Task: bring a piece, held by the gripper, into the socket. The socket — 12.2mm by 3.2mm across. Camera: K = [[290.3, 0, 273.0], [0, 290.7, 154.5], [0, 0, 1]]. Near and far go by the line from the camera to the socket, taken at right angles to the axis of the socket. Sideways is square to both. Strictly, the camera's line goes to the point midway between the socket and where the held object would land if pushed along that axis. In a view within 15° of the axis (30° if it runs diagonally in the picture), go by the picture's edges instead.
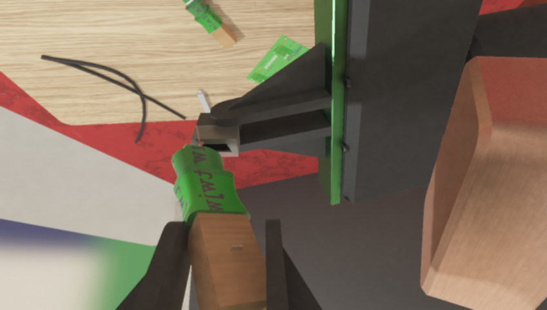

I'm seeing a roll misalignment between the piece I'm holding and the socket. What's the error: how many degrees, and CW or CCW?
26° CW
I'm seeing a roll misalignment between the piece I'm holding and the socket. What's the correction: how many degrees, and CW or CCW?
26° CCW
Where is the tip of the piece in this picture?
(193, 146)
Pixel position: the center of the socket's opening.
(215, 148)
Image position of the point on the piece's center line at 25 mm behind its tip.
(205, 186)
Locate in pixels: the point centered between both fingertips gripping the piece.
(228, 228)
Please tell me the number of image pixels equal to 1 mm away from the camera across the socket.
1.9
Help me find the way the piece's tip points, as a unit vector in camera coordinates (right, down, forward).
[-0.36, -0.58, 0.73]
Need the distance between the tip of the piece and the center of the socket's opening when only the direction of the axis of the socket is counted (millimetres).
1.8
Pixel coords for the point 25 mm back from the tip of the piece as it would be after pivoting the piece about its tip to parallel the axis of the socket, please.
(180, 188)
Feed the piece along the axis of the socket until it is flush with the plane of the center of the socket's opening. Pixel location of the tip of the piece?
(194, 144)
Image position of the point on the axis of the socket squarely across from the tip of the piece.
(214, 150)
